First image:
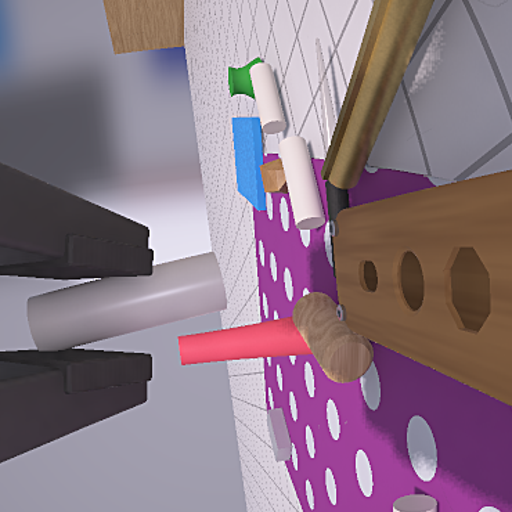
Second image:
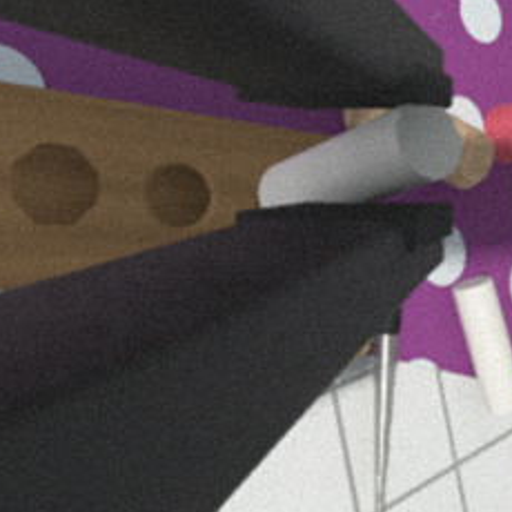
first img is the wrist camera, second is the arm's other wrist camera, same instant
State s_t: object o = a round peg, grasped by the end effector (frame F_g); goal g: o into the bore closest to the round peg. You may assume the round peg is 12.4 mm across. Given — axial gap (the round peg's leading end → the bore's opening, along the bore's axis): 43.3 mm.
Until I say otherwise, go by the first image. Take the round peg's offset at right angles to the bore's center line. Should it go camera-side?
No.
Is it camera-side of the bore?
Yes.
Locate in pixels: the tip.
(219, 280)
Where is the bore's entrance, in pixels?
(407, 281)
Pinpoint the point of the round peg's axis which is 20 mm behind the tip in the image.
(125, 303)
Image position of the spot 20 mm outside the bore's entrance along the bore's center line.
(326, 290)
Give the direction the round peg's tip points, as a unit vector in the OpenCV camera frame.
[0.96, -0.24, 0.11]
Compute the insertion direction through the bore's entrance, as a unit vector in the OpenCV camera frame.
[0.99, -0.13, 0.08]
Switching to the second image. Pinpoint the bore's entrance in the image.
(182, 195)
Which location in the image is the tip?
(290, 196)
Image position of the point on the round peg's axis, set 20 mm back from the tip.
(354, 169)
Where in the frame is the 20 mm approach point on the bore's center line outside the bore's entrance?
(231, 184)
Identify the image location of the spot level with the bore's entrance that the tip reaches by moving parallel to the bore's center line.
(174, 217)
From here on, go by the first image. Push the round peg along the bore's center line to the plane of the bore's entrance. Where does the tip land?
(408, 259)
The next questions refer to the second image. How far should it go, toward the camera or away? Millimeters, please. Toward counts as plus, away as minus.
-2.7 mm
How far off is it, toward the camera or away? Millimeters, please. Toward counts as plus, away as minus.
+2.7 mm
